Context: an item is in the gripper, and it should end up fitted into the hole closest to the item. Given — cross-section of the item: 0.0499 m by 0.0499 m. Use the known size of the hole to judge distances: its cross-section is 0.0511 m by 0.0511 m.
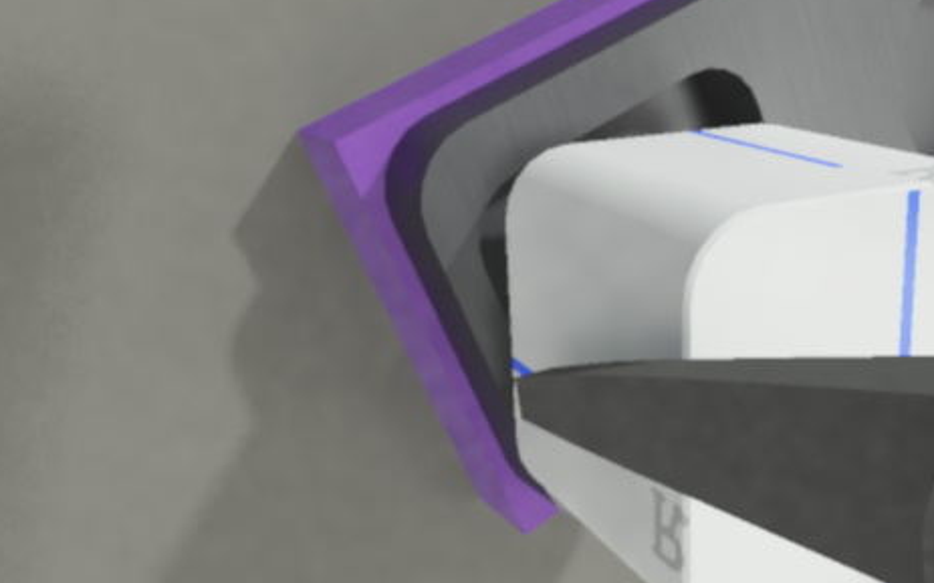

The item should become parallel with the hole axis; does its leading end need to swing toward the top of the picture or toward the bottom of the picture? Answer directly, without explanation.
Down
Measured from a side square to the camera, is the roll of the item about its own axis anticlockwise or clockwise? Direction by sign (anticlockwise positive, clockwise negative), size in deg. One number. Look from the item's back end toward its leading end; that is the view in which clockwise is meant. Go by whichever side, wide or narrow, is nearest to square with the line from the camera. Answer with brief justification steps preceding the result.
Across its leading end, its midline runs from (666, 137) to (668, 455)
Square to the camera, that would run from (742, 154) to (593, 452)
So it's rolled about 32° anticlockwise
Final answer: +32
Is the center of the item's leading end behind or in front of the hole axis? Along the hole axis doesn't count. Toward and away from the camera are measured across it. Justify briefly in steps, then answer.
Leading end at (667, 303), hole at (664, 274)
Gap along the axis ≈ 4.6 mm
Pushed straight in, it lands at (650, 296)
Its miss has a component of 5.9 px toward the viewer
Scale that way ≈ 5.31 px/mm
Offset = 5.9 / 5.31 = 1.1 mm
Final answer: In front
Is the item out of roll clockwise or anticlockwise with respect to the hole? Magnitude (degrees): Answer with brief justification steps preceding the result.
Across its leading end, its midline runs from (666, 137) to (668, 455)
Matched to the hole, that would run from (612, 154) to (715, 434)
So it's rolled about 21° clockwise
Final answer: Clockwise, 21°
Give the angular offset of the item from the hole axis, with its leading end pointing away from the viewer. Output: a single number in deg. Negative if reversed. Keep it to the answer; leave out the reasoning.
+3
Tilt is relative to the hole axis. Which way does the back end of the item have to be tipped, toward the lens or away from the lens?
Away from the lens
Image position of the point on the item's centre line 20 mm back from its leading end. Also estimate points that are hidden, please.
(746, 342)
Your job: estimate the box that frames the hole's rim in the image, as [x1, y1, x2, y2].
[456, 45, 825, 501]
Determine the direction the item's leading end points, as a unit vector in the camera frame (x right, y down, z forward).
[-0.49, -0.24, 0.84]
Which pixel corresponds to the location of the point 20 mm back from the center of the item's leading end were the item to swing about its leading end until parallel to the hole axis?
(754, 336)
